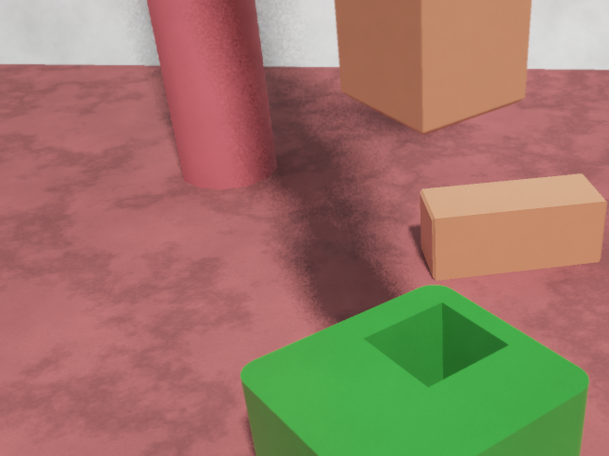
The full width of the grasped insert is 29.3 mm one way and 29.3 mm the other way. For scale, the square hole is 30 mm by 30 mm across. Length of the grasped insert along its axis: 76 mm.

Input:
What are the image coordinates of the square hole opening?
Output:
(435, 341)

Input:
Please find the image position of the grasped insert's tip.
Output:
(432, 99)

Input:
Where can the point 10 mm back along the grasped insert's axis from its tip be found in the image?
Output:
(432, 54)

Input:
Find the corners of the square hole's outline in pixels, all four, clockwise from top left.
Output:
(363, 338), (442, 302), (509, 345), (428, 387)

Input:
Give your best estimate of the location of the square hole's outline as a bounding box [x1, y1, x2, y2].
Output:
[363, 302, 509, 387]

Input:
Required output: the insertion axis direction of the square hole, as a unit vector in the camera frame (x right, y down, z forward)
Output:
[0.01, 0.82, 0.58]

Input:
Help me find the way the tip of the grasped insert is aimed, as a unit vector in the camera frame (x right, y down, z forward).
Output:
[0.00, 0.78, 0.62]

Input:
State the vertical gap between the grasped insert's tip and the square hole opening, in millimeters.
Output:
74.1

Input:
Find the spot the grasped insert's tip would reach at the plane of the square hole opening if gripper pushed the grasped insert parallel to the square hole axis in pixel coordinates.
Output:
(436, 362)

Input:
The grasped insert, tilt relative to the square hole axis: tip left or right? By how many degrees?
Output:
1° left

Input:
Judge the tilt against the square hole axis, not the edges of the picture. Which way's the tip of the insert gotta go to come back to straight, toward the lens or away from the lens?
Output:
Toward

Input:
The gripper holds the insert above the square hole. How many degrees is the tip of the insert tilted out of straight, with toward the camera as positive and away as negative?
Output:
-3°

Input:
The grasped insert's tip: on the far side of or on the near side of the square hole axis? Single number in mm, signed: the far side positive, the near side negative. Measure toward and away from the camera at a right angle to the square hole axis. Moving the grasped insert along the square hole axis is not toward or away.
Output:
-10.0

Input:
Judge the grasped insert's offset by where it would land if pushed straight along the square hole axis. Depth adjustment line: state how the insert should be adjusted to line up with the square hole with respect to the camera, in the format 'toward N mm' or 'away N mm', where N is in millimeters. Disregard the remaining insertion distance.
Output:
away 10.0 mm
